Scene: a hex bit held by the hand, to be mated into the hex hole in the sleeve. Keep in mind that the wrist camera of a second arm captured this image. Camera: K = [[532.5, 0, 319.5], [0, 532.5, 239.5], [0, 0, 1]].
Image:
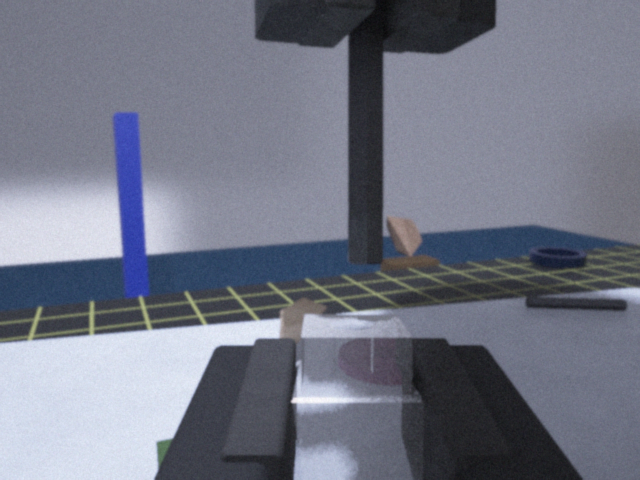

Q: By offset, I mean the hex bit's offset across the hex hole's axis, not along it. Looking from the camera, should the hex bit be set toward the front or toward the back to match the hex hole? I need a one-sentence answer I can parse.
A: It should be set toward the front.
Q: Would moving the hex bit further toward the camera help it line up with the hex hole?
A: Yes
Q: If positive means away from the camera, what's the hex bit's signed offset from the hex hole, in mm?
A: +2.0 mm
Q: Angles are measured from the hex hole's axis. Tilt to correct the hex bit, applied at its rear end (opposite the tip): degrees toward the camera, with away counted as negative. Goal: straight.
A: 2°
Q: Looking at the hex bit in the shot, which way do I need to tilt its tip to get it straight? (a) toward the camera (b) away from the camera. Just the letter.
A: b
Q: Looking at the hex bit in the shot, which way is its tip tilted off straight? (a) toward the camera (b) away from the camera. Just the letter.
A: a
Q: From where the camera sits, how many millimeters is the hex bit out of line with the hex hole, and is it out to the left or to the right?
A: 2.0 mm, to the right
